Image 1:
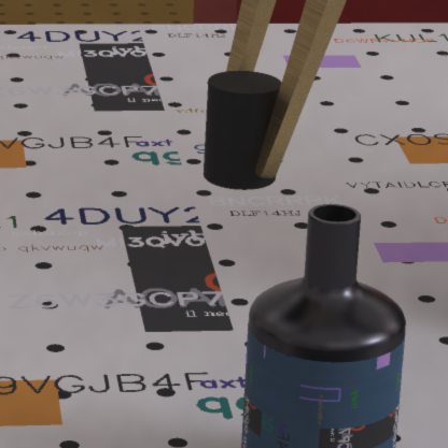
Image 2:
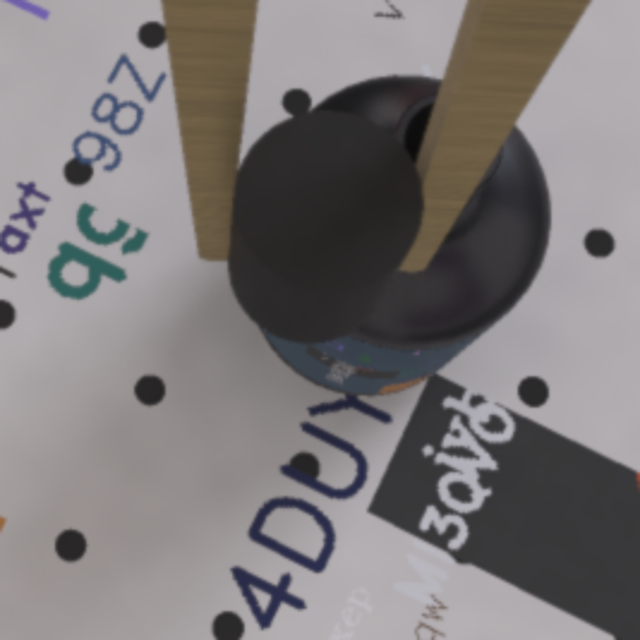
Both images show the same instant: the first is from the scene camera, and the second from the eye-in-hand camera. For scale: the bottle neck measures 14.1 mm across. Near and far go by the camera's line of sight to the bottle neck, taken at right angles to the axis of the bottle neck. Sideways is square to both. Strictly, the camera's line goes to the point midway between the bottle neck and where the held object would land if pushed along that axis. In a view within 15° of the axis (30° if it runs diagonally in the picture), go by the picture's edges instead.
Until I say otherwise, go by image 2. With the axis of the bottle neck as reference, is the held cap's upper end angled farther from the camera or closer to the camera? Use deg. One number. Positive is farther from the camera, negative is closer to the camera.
1
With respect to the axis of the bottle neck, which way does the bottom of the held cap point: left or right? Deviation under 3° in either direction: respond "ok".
ok
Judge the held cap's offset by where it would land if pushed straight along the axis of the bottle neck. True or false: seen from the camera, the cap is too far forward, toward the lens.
True
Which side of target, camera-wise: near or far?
Near.
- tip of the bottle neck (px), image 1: (334, 213)
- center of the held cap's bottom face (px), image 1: (239, 177)
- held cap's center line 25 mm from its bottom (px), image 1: (244, 89)
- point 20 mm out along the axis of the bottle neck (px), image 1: (339, 143)
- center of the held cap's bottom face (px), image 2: (308, 265)
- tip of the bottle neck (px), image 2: (448, 142)
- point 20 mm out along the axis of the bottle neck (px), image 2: (482, 87)
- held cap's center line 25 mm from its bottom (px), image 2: (326, 205)
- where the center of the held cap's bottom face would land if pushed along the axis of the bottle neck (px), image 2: (302, 278)
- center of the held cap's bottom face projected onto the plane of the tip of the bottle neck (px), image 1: (238, 201)
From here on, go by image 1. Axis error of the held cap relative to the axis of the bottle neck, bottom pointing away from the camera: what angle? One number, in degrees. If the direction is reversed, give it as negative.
-1
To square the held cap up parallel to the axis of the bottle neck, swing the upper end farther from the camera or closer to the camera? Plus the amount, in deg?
closer, 1°
